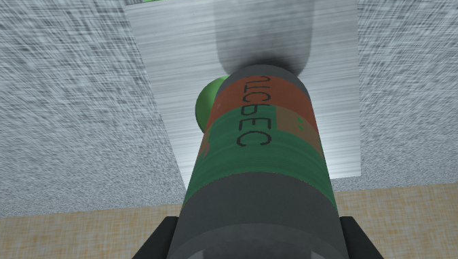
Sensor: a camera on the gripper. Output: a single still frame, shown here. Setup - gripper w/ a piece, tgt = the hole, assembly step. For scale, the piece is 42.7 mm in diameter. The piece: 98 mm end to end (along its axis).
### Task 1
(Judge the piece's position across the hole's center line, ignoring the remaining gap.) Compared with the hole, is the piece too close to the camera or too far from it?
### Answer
Too close
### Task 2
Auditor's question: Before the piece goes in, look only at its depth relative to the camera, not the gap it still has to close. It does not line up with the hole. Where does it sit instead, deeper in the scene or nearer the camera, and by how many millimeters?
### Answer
Nearer the camera, 14.5 mm
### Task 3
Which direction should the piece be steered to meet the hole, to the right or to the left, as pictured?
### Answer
It should be steered to the left.
